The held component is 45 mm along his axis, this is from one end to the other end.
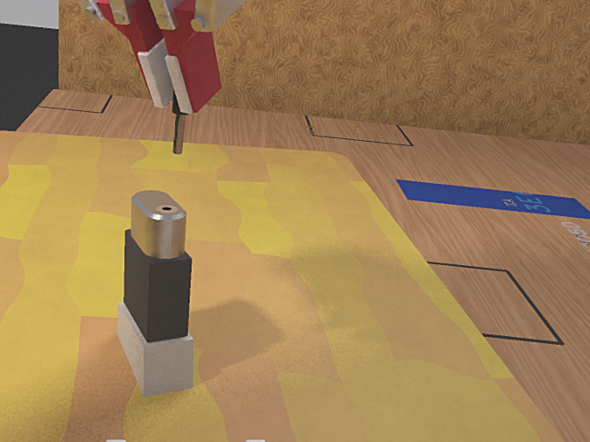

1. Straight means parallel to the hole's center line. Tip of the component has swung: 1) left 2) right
1
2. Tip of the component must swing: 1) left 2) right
2
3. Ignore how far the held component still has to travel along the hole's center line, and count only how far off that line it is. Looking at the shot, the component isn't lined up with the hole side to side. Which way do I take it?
Left
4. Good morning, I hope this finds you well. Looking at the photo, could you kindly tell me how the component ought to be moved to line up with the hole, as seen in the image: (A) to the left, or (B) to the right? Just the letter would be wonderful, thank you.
A
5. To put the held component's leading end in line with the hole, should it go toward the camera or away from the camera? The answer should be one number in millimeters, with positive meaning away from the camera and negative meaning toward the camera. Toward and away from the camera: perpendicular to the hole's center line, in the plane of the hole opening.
9.1
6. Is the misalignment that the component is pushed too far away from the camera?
No
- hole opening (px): [166, 208]
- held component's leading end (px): [177, 153]
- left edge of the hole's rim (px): [161, 208]
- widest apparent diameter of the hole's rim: 10 px
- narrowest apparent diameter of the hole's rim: 3 px
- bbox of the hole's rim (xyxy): [161, 207, 171, 210]
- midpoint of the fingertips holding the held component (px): [187, 95]
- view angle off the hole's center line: 70°
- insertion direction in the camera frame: [-0.05, 0.94, 0.34]
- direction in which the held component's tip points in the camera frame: [-0.09, 0.89, 0.46]
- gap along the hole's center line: 27.8 mm
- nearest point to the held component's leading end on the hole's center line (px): [169, 147]
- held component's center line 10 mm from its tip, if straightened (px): [178, 129]
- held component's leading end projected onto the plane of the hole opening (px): [174, 216]
